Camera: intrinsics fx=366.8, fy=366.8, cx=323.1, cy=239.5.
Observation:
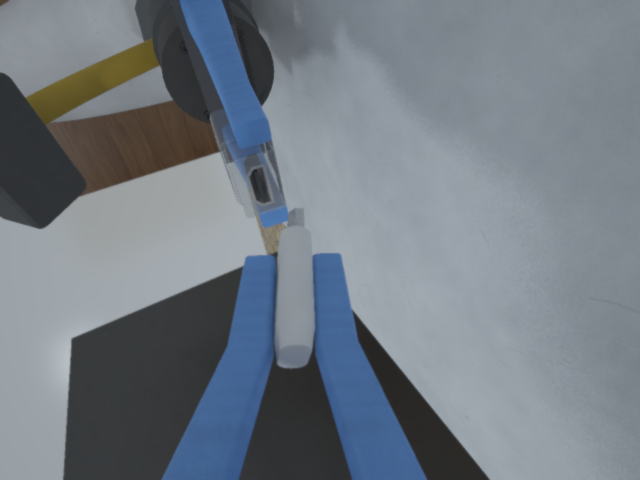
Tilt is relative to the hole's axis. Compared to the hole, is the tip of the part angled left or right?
Right.
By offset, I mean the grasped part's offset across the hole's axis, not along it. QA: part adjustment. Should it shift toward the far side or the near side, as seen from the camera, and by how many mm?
Near side, 7.8 mm
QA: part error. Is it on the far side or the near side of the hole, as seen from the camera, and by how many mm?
Far side, 7.8 mm
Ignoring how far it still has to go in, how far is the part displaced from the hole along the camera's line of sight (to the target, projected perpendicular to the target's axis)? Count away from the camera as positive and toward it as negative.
+7.8 mm
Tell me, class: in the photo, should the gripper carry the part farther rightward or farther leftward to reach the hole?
It should carry it farther leftward.
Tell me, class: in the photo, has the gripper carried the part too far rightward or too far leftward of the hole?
It has carried it too far rightward.
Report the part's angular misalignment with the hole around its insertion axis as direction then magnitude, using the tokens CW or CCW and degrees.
CW 15
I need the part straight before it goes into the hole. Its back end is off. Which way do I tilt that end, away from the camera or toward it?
Toward the camera.
